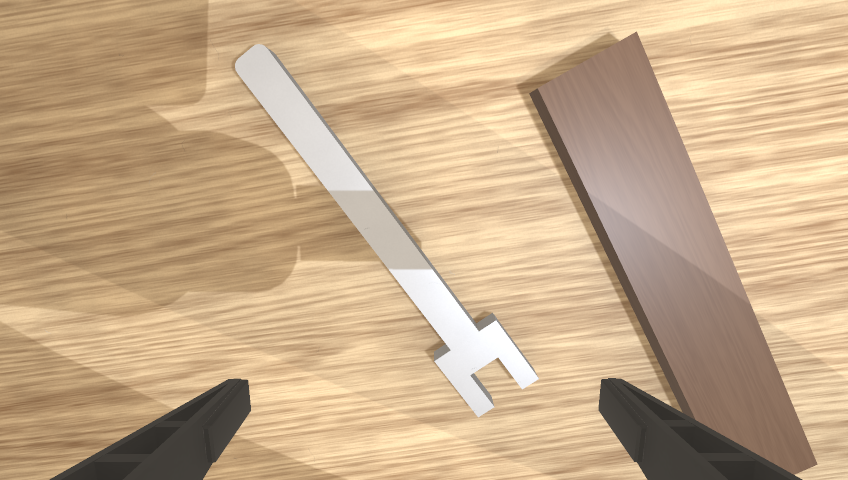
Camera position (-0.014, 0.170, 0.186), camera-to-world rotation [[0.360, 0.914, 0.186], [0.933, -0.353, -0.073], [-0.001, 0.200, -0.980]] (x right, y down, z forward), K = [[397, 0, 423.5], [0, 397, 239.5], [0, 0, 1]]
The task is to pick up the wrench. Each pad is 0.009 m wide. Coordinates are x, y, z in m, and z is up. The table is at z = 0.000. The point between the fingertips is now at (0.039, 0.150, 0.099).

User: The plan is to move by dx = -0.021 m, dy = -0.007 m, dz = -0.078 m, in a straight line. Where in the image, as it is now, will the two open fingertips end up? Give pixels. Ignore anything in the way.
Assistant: (293, 251) and (491, 251)

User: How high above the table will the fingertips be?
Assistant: 0.020 m

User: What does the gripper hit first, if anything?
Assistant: Nothing

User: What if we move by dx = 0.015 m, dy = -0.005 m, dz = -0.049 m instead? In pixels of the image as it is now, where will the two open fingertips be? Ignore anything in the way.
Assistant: (311, 356) and (539, 356)

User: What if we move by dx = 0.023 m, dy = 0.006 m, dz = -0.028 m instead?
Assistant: (337, 397) and (600, 396)

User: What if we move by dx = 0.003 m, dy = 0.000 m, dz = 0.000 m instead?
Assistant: (256, 406) and (602, 405)

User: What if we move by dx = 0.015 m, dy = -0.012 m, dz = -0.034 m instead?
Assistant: (280, 383) and (532, 383)

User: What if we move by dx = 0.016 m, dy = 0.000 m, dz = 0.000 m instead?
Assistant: (278, 447) and (616, 447)

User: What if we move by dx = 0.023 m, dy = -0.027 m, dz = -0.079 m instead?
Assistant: (293, 356) and (480, 355)

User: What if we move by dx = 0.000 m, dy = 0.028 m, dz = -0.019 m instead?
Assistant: (367, 323) and (664, 322)
